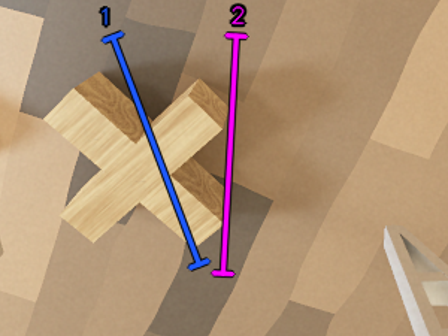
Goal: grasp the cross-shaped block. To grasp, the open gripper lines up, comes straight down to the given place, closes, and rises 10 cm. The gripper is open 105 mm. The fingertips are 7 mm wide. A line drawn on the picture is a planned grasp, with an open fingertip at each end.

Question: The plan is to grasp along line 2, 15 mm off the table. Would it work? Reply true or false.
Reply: false
